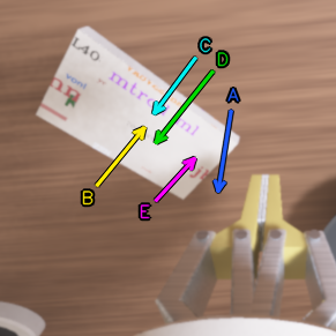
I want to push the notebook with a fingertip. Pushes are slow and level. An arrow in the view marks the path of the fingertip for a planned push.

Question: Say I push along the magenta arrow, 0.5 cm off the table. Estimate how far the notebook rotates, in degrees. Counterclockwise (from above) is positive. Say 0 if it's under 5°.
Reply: 30
